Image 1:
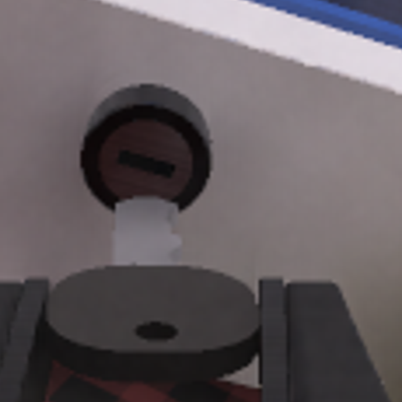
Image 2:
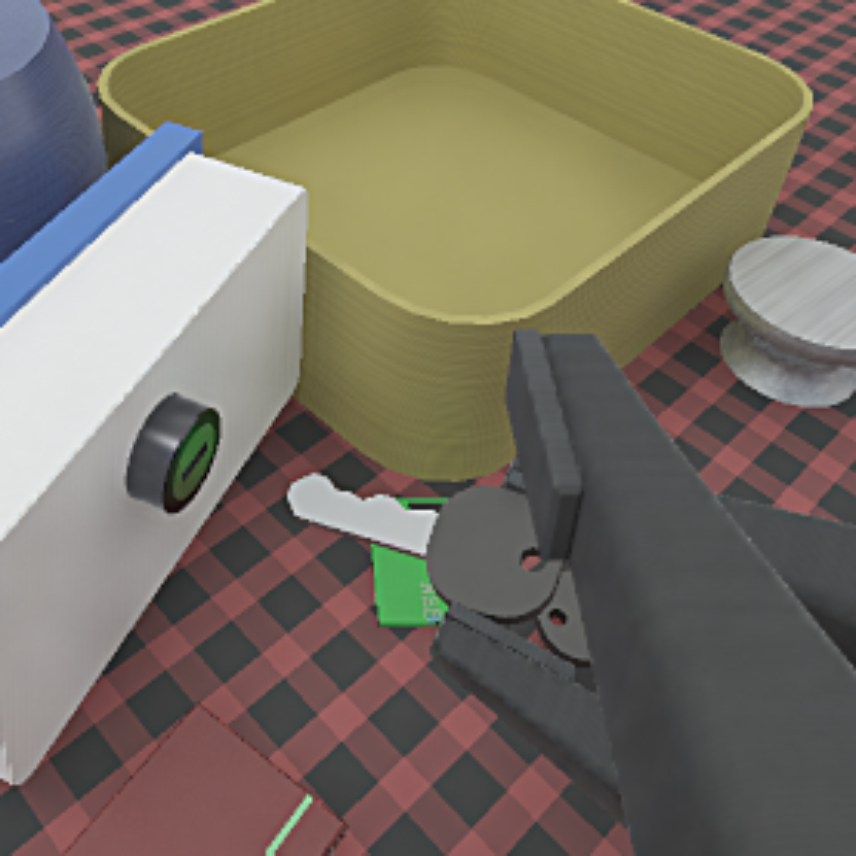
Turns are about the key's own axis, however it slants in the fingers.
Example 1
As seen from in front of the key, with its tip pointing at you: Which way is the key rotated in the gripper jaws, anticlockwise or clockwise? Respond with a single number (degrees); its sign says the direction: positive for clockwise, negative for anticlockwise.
-3
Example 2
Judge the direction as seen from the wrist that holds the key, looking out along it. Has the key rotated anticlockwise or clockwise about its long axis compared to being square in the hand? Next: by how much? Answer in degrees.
3° clockwise
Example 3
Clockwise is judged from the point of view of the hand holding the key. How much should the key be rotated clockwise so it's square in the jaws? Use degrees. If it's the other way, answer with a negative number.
-3
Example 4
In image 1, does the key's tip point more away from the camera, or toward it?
Away
